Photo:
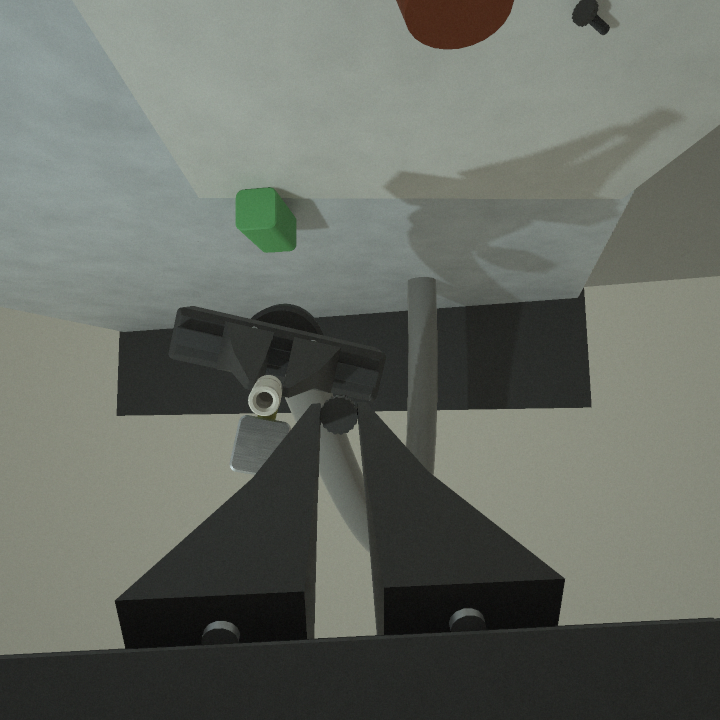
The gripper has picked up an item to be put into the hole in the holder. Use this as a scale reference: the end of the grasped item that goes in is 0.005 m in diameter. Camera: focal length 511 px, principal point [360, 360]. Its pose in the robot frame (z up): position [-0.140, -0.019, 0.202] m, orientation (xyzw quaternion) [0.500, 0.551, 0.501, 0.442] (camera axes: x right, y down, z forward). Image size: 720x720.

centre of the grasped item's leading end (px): [342, 401]
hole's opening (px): [264, 400]
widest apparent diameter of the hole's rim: 17 px
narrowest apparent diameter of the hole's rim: 17 px
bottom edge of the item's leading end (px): [342, 408]
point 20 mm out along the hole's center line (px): [259, 414]
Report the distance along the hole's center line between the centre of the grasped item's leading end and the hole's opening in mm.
Can't tell exactly from nearly end-on: probably 0 to 14 mm. A side view would help.
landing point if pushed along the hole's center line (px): [342, 399]
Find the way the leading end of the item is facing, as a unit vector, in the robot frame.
[0.96, 0.13, -0.23]
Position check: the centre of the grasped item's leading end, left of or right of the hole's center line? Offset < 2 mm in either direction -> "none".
right
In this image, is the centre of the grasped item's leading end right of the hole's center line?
yes
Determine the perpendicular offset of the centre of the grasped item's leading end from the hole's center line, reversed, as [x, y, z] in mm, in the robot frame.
[0.0, -27.5, 0.1]
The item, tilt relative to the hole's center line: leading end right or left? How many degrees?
8° right
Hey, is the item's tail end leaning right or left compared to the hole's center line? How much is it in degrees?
8° left
